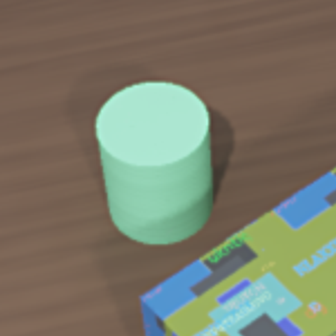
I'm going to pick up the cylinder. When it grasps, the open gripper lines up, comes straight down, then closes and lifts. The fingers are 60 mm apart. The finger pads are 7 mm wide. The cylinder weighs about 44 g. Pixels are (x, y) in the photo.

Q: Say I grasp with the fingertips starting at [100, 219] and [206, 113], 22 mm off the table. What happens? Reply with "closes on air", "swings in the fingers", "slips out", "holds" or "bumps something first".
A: holds
